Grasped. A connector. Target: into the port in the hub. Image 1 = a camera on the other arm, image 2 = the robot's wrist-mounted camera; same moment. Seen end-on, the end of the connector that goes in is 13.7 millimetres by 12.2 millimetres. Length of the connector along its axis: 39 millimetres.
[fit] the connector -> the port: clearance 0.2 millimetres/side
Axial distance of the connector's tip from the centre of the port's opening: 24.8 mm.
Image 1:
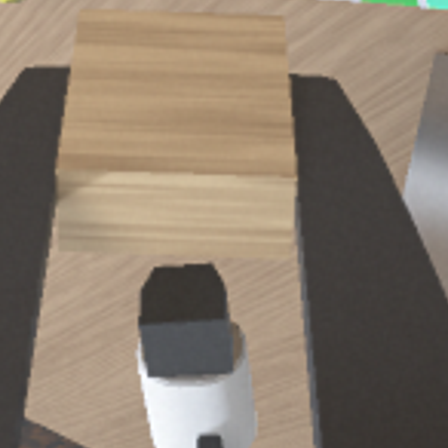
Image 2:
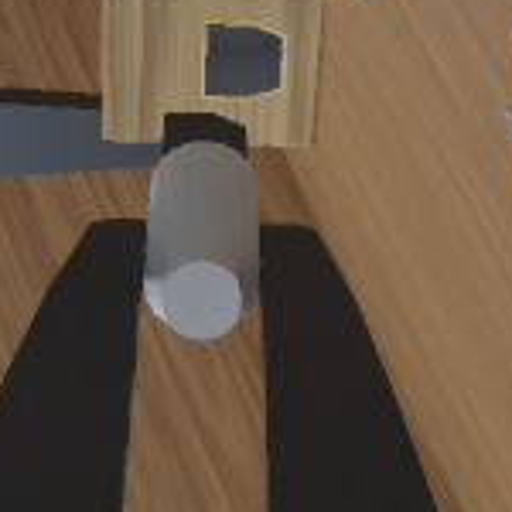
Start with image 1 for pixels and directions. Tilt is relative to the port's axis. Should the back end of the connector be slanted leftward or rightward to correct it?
It should be slanted leftward.
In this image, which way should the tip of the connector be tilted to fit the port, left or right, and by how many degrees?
Right, 8 degrees
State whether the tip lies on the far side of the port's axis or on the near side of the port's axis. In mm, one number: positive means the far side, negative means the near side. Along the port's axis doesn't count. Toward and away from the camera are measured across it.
-6.0
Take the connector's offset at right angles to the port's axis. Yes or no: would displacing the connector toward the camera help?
No
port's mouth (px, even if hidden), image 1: (190, 147)
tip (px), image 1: (182, 292)
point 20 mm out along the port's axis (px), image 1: (186, 243)
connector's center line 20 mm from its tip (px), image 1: (196, 376)
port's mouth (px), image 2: (243, 61)
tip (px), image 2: (204, 152)
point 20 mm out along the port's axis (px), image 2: (244, 133)
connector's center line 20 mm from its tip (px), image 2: (203, 222)
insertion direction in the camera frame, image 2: [0.02, -0.53, 0.85]
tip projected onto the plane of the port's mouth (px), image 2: (207, 62)
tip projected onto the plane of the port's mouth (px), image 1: (187, 174)
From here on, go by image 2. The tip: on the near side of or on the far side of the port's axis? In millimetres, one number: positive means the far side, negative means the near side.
0.3
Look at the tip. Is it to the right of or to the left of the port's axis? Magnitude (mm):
6.0 mm left
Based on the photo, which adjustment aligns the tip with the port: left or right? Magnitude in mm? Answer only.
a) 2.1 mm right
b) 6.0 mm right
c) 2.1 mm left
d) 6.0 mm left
b
